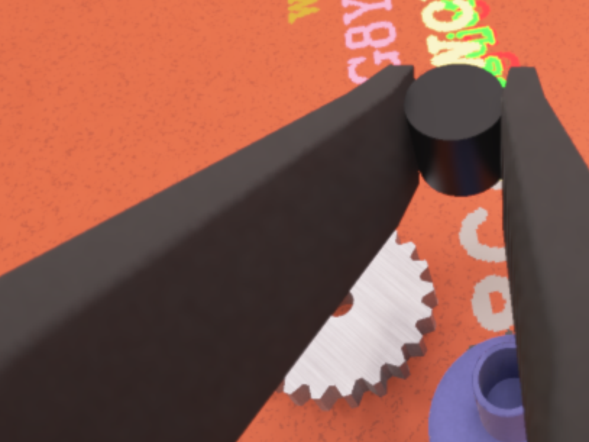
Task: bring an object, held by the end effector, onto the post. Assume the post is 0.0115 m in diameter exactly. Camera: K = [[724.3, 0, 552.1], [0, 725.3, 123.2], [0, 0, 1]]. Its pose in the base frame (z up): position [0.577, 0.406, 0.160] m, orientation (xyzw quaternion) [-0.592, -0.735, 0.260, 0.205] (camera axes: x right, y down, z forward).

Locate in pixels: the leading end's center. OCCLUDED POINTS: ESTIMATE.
(464, 159)
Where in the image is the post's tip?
(509, 377)
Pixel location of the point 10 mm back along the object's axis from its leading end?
(458, 124)
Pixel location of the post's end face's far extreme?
(503, 341)
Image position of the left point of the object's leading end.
(418, 167)
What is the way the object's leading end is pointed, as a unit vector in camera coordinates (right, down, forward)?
[0.00, 0.63, 0.78]
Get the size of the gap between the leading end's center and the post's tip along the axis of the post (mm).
6
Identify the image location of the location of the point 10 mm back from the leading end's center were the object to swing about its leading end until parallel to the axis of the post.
(458, 124)
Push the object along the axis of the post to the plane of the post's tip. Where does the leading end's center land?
(467, 180)
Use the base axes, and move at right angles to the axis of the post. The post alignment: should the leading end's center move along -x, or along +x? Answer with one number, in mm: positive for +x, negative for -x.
33
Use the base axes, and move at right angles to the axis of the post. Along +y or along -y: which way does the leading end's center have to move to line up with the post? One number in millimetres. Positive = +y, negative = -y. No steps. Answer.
16
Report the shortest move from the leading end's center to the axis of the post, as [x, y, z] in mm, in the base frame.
[33.4, 16.5, 0.0]
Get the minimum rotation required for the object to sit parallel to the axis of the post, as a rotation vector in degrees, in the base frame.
[1, 0, 0]
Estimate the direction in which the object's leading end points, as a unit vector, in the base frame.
[0.00, -0.01, -1.00]
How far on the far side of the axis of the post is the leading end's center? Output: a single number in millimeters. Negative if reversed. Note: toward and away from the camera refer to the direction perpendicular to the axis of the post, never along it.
37
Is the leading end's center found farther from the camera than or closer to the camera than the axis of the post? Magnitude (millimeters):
37 mm farther
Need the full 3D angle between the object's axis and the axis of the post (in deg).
0.7
